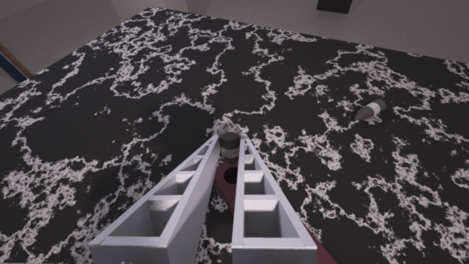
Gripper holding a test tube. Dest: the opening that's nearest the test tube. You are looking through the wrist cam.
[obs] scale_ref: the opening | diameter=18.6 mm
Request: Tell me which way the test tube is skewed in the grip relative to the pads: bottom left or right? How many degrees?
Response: 0 degrees
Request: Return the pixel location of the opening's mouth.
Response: [232, 175]
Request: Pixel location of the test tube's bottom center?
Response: [233, 163]
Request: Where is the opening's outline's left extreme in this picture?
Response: [223, 176]
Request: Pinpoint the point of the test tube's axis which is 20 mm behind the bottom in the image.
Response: [231, 151]
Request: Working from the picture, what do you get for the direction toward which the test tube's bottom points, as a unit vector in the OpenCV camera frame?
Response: [0.06, 0.61, 0.79]
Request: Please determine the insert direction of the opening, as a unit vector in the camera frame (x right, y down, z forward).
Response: [0.07, 0.61, 0.79]
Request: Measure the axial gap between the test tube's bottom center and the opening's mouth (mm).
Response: 21.8
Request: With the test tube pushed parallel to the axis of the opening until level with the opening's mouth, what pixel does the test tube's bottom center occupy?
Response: [234, 174]
